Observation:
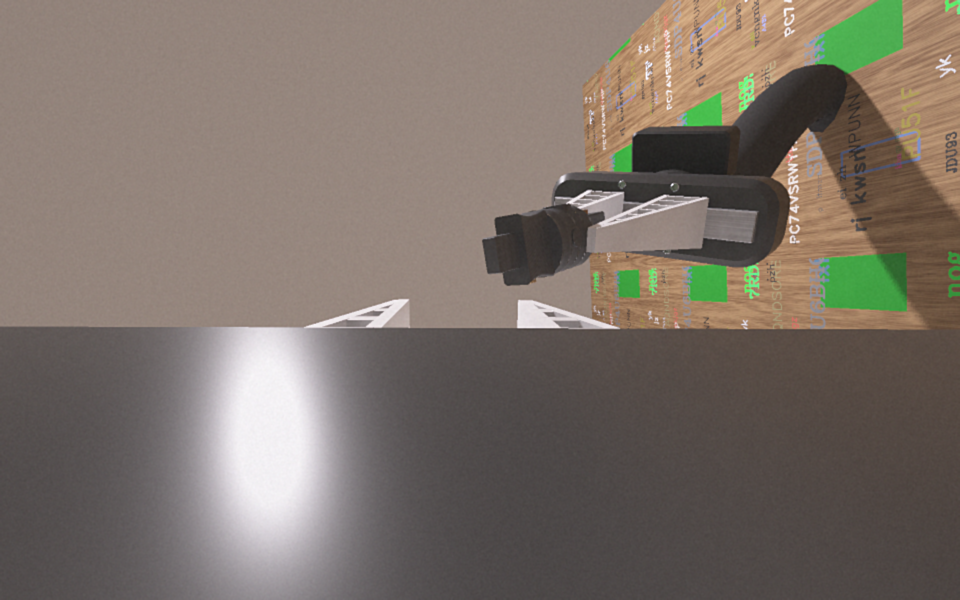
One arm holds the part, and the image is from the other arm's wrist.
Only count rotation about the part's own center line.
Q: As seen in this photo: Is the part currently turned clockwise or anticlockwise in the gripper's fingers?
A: anticlockwise

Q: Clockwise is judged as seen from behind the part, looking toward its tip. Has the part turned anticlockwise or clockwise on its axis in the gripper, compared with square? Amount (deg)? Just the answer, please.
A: 13 degrees clockwise

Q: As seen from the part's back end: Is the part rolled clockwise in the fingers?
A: yes
